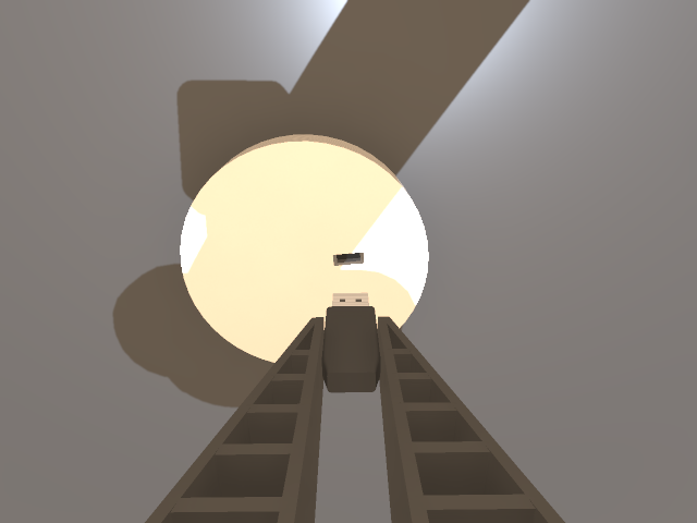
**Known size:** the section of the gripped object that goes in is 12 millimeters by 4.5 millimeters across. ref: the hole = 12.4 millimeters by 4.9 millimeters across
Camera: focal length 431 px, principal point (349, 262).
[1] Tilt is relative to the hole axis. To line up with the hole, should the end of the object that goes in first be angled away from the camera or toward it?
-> toward

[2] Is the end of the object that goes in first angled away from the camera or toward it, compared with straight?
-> away

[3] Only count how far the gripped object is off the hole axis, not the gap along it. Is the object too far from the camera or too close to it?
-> Too far from the camera, by 2 mm.

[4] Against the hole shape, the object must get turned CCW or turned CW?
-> CCW

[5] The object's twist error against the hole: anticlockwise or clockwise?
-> The twist error is clockwise.

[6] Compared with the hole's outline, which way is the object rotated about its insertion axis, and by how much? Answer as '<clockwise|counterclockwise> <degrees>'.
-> clockwise 4

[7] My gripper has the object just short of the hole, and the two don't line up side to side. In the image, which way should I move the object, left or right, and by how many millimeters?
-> Right, 1 mm

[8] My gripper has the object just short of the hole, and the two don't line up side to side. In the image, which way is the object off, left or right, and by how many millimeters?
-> Left, 1 mm

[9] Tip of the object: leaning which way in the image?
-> Right

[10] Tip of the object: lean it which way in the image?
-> Left
